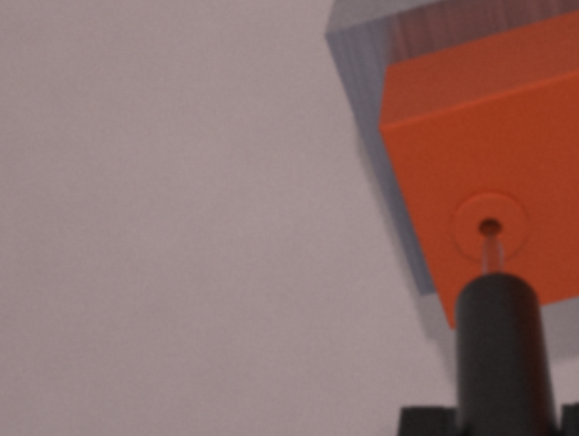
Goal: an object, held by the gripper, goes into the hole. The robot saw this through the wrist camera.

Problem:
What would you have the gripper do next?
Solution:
It's lined up and straight, so push it straight in.
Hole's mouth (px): [490, 229]
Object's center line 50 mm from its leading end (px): [508, 432]
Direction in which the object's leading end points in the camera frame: [-0.02, -0.50, 0.87]
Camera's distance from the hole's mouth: 17.0 cm
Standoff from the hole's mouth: 1 mm
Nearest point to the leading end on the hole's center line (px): [490, 233]
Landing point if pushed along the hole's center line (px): [490, 228]
